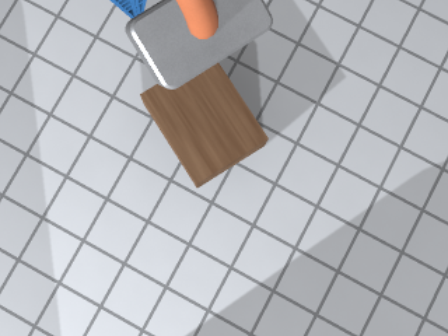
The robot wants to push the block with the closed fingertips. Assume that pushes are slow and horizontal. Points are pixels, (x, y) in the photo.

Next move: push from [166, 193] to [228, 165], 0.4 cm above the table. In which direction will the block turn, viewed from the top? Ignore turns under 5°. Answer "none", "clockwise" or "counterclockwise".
counterclockwise
